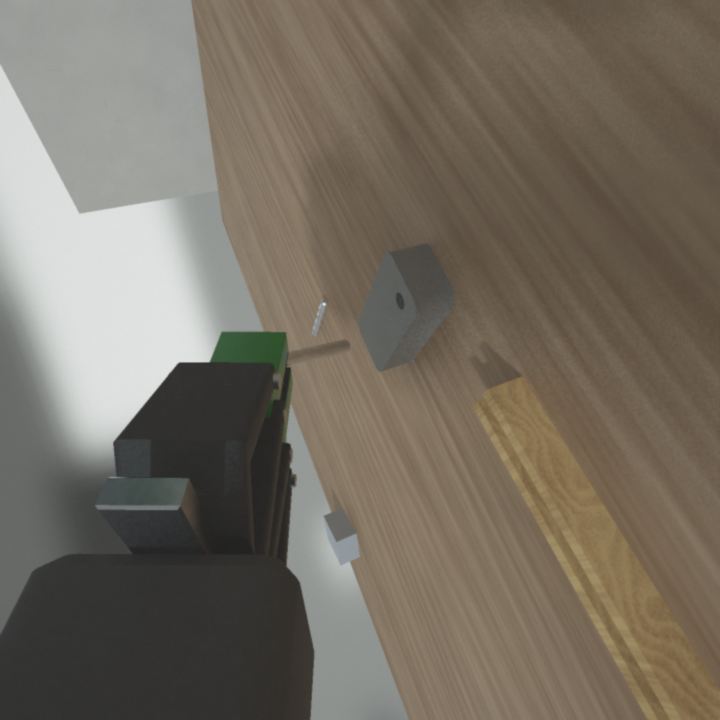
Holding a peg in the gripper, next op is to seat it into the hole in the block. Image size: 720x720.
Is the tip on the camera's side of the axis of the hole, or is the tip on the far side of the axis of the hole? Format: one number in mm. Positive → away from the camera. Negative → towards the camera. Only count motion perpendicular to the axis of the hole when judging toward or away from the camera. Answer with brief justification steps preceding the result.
Tip at (348, 345), hole at (399, 301)
Gap along the axis ≈ 17.2 mm
Pushed straight in, it lands at (386, 333)
Its miss has a component of 21.3 px away from the camera
Scale that way ≈ 1.05 px/mm
Offset = 21.3 / 1.05 = 20.3 mm
So: 20.3
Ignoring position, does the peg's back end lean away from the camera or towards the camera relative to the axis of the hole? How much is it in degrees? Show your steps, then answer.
If it were straight, the peg would be seen about 73° from end-on
It's seen about 65° from end-on
Its back end leans 73 - 65 = 8° towards the camera, so its tip points away from the camera
So: 8° towards
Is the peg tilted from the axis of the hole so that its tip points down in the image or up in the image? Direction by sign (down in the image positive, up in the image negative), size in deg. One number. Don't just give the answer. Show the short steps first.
Tip at (348, 345)
20 mm back along its center line: (300, 355)
If it were straight, that would be at (299, 359)
The difference has a component of 3.6 px up in the image
At about 2.67 px/mm, that's 3.6 / 2.67 = 1.3 mm
Its back end leans asin(1.3 / 20) = 4° that way, so its tip points down in the image
So: 4
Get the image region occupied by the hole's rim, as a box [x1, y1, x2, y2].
[395, 292, 404, 309]
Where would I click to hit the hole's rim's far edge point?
(396, 302)
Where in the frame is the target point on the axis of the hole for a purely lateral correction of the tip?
(356, 313)
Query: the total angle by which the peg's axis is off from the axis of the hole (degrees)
9
